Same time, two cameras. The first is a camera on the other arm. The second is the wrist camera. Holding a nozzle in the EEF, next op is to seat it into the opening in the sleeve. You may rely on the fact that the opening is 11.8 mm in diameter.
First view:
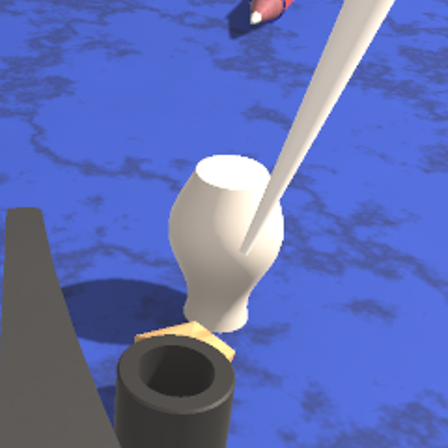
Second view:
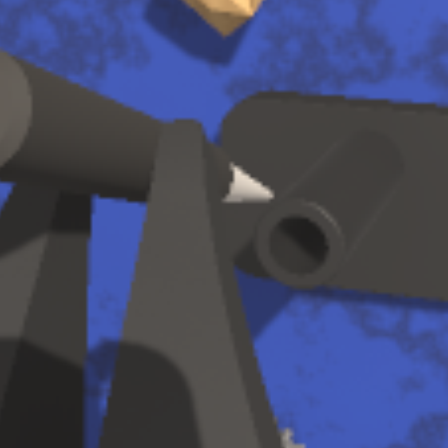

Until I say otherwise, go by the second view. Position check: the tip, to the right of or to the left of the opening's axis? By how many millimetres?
Left, 0.3 mm

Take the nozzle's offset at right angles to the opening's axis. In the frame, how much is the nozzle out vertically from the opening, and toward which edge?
14.4 mm, toward the top edge

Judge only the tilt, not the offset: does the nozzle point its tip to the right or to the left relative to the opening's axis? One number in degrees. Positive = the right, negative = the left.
-7.8

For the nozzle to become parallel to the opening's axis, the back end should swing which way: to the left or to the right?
Left

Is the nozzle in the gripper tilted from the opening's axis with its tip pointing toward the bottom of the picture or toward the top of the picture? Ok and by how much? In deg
Down, 19.9 degrees

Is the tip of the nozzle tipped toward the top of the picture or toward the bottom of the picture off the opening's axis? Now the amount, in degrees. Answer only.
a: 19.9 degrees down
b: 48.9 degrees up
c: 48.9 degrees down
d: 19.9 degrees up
a
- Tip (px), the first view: [243, 252]
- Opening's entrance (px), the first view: [176, 370]
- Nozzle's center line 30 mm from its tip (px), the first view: [332, 72]
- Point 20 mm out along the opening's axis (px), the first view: [186, 261]
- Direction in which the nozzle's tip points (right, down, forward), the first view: [-0.36, 0.86, 0.36]
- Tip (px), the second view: [268, 195]
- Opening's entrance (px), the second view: [298, 245]
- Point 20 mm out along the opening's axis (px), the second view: [264, 284]
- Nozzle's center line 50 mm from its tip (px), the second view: [200, 176]
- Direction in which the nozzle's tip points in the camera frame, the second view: [0.03, 0.13, 0.99]
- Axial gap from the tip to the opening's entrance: 14.8 mm
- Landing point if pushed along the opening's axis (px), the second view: [293, 172]
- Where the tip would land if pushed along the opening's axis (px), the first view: [233, 328]

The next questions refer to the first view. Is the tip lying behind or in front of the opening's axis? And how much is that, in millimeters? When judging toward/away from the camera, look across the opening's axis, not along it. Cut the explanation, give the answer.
Behind, 12.0 mm

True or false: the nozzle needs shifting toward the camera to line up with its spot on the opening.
True
